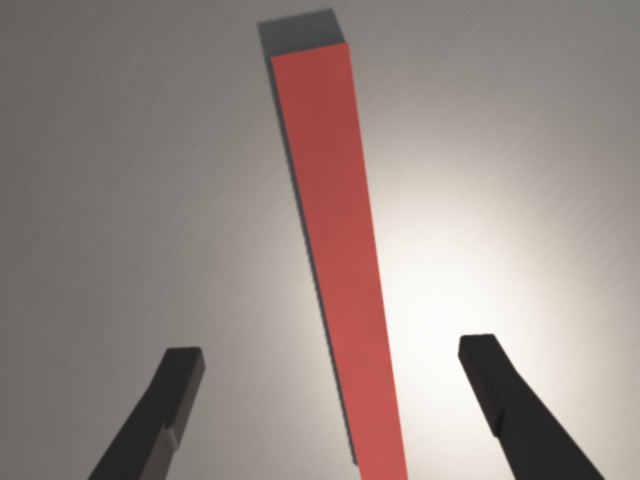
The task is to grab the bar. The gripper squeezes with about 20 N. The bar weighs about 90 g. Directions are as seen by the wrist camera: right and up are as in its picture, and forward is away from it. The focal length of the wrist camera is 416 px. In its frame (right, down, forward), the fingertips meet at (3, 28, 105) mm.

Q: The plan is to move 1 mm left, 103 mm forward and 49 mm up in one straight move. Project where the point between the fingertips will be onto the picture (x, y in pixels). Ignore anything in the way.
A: (322, 198)

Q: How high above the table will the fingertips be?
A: -7 mm

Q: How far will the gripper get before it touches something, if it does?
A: About 108 mm
